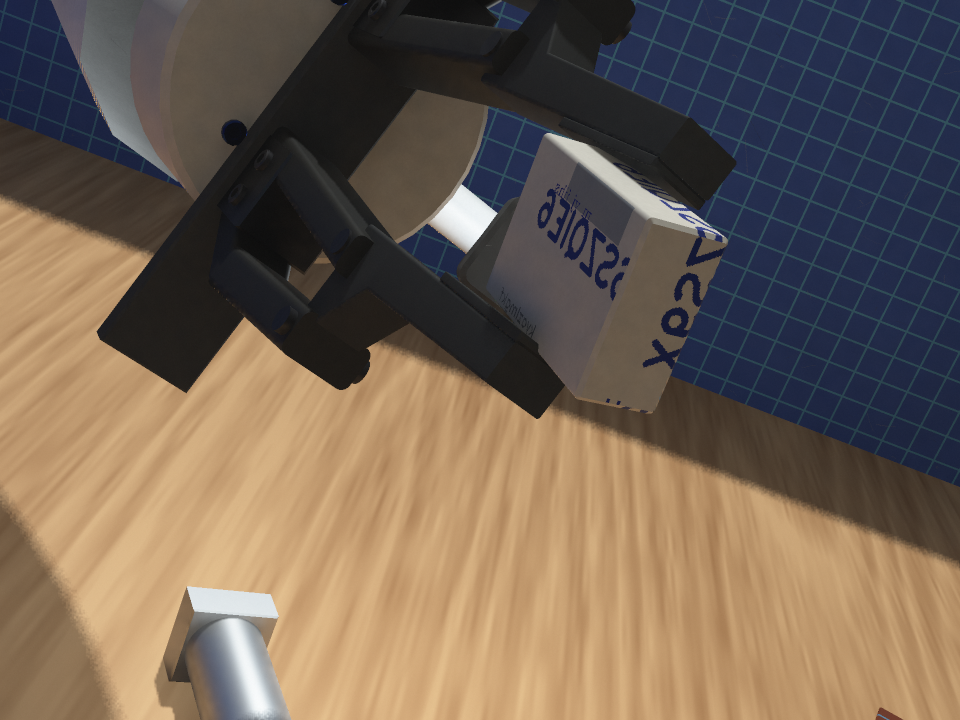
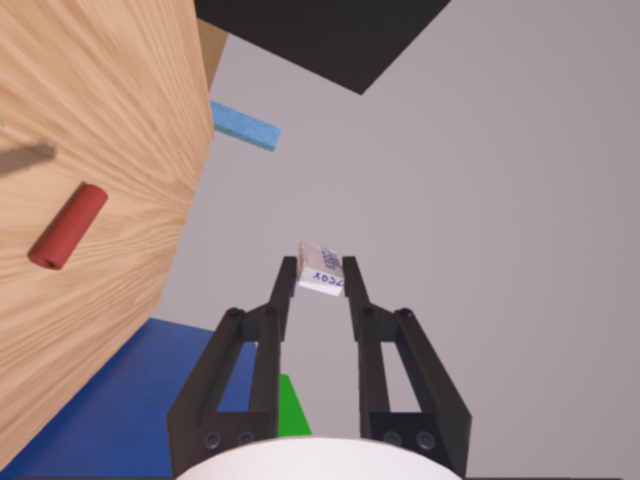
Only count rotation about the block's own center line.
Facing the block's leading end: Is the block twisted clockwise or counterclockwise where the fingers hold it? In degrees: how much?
counterclockwise, 22.2 degrees
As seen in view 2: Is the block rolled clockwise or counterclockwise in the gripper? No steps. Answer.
clockwise
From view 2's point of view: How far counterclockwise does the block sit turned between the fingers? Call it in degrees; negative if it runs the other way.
-22.2
